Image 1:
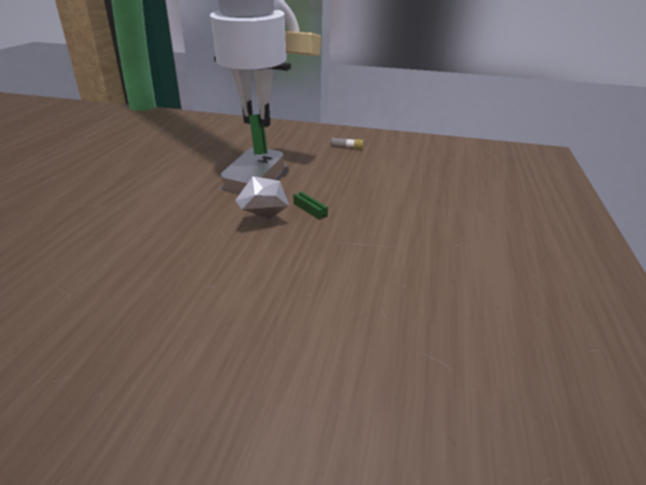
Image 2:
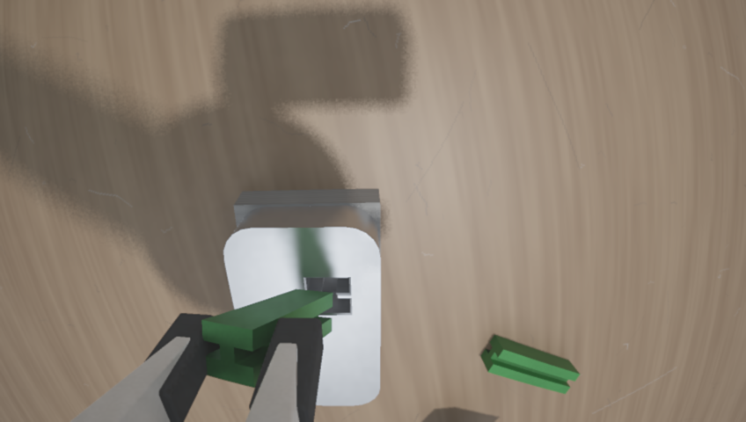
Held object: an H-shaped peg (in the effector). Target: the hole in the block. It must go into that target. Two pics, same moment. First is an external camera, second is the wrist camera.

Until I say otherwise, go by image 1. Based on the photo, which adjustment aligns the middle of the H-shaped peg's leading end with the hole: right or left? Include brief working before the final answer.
Tip at x=261, y=154, hole at x=264, y=159
Gap along the axis ≈ 6.6 mm
Pushed straight in, it lands at x=261, y=159
Its miss has a component of 3.1 px left
Scale that way ≈ 0.8 px/mm
Offset = 3.1 / 0.8 = 3.9 mm
Answer: right
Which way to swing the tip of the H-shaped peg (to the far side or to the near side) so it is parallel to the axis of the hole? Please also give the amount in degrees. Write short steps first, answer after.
If it were straight, the H-shaped peg would be seen about 61° from end-on
It's seen about 89° from end-on
Its rear end leans 89 - 61 = 28° to the far side, so its tip points to the near side
Answer: 28° to the far side
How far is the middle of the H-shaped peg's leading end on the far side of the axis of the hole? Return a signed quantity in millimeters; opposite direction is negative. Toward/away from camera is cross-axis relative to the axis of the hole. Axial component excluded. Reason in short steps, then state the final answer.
Image 1: tip at x=261, y=154, hole at x=264, y=159
Image 2: tip at x=313, y=310, hole at x=328, y=297
Let g be the gap along the axis, d the offset away from image 1's camera, and s the offset to the right in image 1
s ≈ -3.9 mm
In image 1 it looks 6.7 mm out along the axis: 0.87 g + 0.49 d = 6.7
In image 2 it looks 4.8 mm out along the axis: 0.57 g - 0.6 d - 0.57 s = 4.8
Solving: g = 6.6 mm, d = 2.0 mm
Answer: 2.0
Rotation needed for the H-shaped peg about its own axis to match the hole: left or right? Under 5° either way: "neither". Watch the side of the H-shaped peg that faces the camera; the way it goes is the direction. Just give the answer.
neither
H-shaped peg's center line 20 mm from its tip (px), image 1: x=259, y=138
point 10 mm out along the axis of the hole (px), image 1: x=263, y=152
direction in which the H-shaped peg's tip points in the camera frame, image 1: [0.10, 0.97, 0.21]
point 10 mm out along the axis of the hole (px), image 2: x=326, y=315
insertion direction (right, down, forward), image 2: [-0.03, -0.35, 0.93]
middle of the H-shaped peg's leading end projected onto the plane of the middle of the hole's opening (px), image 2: x=315, y=298
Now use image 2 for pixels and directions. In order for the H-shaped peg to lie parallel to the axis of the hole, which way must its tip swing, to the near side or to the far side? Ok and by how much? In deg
21° to the near side
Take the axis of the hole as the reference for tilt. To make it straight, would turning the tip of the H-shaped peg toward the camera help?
Yes
